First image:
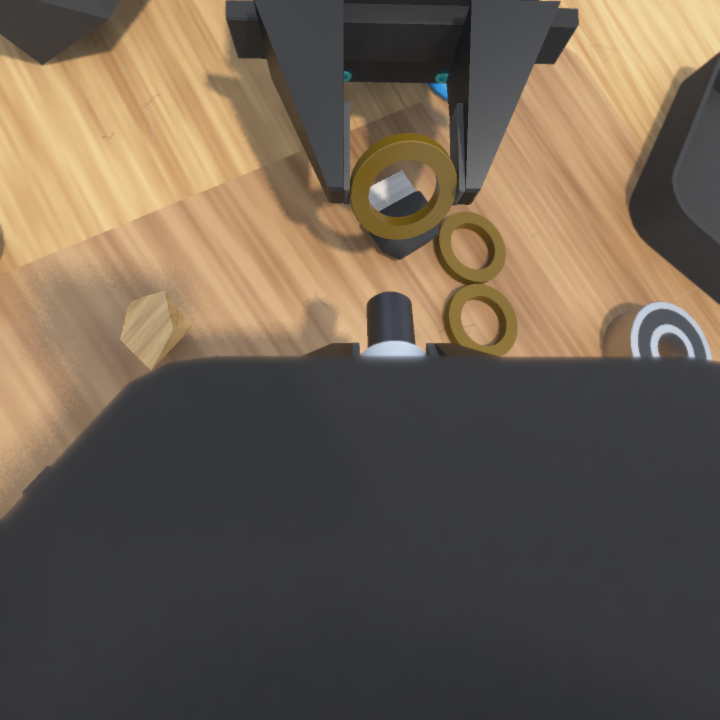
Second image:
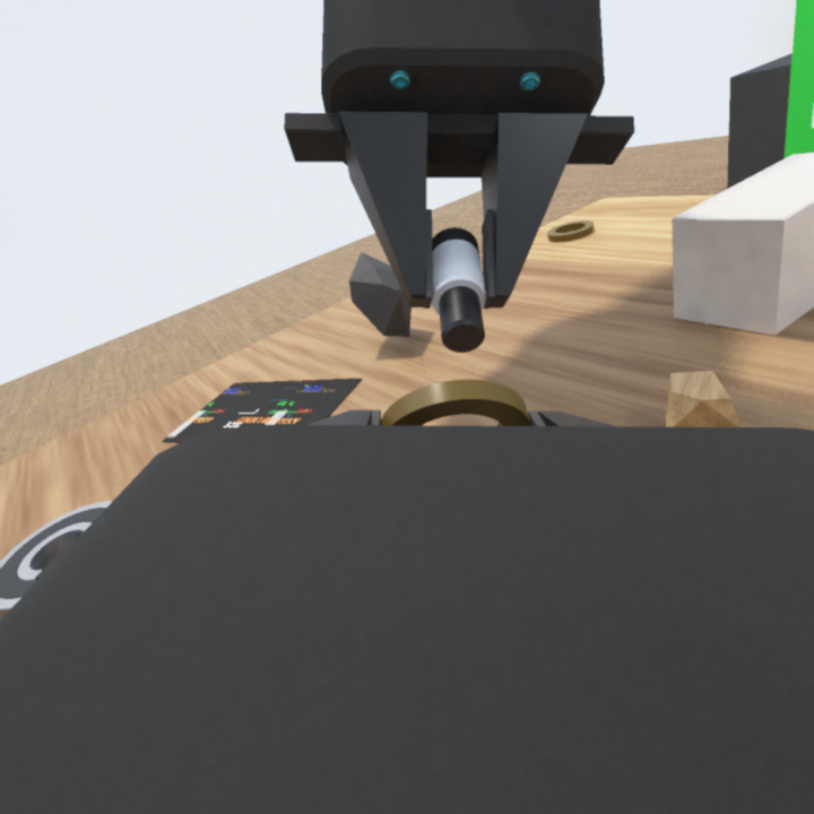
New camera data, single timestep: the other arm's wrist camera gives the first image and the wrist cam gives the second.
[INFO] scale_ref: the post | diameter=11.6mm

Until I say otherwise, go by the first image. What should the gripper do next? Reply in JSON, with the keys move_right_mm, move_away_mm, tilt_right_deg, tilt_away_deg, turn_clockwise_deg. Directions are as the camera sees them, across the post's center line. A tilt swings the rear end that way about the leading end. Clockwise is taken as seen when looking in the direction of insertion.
{"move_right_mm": -6.4, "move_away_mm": 5.6, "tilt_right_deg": 6, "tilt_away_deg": -7, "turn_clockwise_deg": 0}
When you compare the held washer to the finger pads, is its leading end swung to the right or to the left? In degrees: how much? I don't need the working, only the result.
5° right
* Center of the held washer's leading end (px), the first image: [404, 195]
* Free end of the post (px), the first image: [388, 303]
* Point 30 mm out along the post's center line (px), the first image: [383, 222]
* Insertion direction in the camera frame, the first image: [0.01, 0.85, -0.53]
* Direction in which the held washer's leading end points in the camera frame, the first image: [0.10, 0.76, -0.64]
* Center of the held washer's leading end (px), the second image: [452, 422]
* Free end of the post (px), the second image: [463, 338]
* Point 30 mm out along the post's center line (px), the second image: [473, 427]
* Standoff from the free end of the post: 34 mm
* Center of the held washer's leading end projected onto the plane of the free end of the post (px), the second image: [444, 319]
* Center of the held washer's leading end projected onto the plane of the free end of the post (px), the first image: [413, 287]
